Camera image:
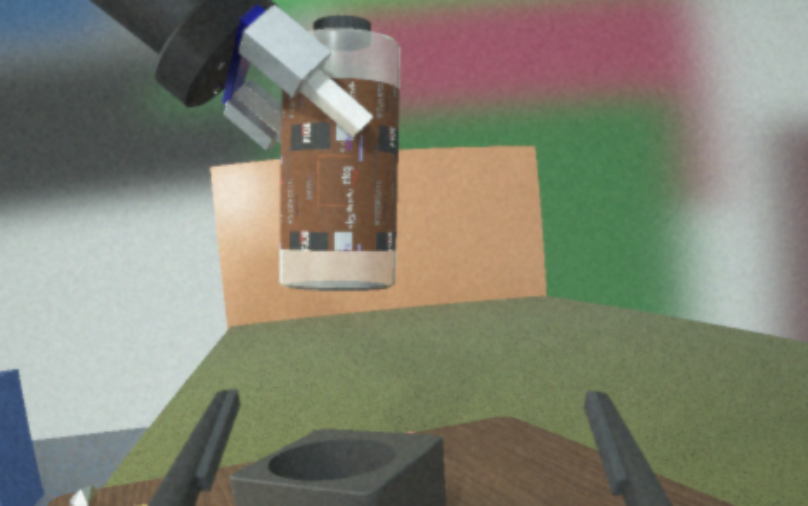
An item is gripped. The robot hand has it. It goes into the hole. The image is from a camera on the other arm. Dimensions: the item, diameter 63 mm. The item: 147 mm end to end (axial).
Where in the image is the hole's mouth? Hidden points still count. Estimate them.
(331, 458)

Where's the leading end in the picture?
(337, 285)

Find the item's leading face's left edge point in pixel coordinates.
(283, 285)

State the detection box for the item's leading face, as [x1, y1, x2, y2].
[283, 280, 391, 291]

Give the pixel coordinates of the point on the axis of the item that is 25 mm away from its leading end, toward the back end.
(338, 239)

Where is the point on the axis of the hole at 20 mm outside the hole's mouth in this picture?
(327, 422)

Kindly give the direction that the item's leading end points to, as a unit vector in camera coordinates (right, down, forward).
[-0.02, 0.96, 0.28]

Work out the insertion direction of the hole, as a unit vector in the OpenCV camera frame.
[0.09, 0.97, 0.22]

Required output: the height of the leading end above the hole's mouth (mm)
91.3 mm

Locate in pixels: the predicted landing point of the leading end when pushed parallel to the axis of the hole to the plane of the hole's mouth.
(353, 445)

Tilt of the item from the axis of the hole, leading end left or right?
Left

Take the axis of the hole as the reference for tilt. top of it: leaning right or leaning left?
right

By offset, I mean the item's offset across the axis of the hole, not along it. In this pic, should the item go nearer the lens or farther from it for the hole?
Nearer

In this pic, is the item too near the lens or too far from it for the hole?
Too far
